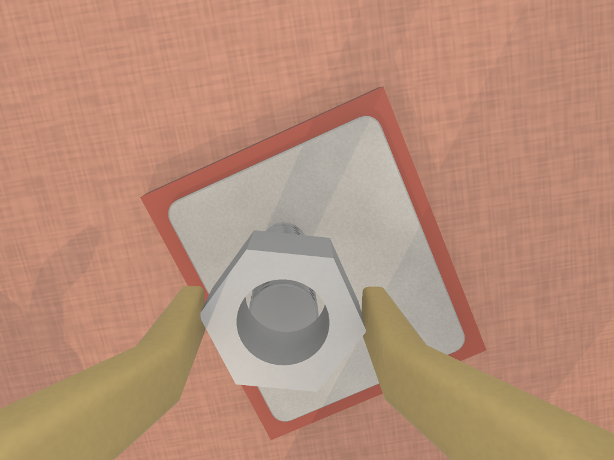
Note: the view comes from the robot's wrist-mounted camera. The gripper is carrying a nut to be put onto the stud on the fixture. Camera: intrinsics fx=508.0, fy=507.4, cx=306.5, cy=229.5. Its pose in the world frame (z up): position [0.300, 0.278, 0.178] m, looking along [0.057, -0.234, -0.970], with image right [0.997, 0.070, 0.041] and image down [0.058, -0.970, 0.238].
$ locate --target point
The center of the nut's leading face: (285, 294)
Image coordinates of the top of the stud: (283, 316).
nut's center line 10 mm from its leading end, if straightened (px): (285, 314)
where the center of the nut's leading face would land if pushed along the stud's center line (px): (285, 279)
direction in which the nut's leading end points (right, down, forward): [0.00, -0.24, 0.97]
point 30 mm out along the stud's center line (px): (283, 389)
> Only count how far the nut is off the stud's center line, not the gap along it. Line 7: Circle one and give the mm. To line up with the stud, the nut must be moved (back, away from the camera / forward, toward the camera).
Back, away from the camera, 8.7 mm
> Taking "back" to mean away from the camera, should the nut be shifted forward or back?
back
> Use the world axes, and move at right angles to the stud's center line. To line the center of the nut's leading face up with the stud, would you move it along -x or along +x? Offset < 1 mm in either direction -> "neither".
neither
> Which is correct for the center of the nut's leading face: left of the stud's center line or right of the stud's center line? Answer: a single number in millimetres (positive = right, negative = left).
0.5
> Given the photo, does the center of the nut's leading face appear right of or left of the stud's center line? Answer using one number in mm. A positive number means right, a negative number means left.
0.5
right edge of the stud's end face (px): (315, 316)
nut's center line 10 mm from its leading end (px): (283, 314)
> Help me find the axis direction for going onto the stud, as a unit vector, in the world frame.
[0.00, 0.00, -1.00]
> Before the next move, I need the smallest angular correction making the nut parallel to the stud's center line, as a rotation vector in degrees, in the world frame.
[-1, 2, 0]
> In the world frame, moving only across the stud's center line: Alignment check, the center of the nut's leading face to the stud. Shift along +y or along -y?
-y
